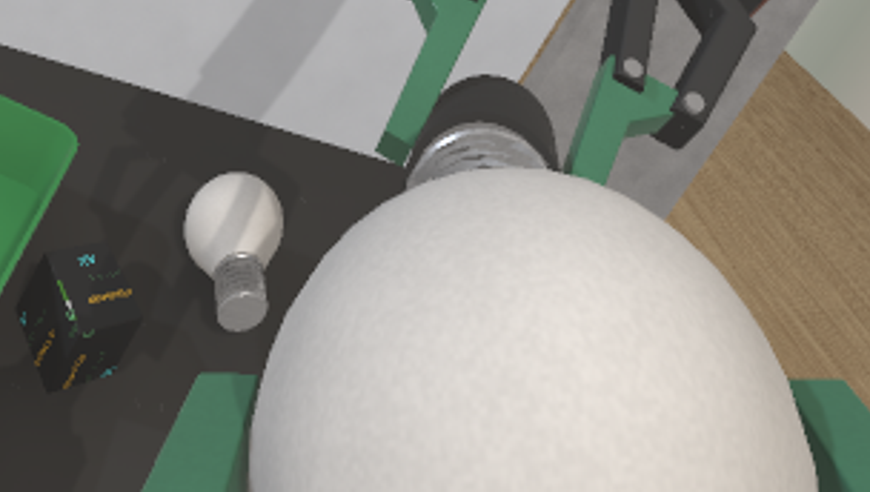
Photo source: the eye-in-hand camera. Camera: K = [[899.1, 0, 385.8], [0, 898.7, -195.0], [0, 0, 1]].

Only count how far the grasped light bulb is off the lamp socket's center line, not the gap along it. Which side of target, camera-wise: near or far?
Near.
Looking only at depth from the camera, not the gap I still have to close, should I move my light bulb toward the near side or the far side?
Toward the far side.
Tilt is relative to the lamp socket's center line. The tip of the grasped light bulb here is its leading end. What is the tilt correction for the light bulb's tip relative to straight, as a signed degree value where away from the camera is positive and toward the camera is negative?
+6°
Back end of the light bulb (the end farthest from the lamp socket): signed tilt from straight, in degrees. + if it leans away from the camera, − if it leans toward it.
6°
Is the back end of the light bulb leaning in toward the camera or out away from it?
away
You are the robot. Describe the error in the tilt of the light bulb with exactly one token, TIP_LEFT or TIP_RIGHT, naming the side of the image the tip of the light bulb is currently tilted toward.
TIP_LEFT
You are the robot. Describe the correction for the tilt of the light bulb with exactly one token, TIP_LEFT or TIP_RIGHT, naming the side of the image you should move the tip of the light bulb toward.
TIP_RIGHT
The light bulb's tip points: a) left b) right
a
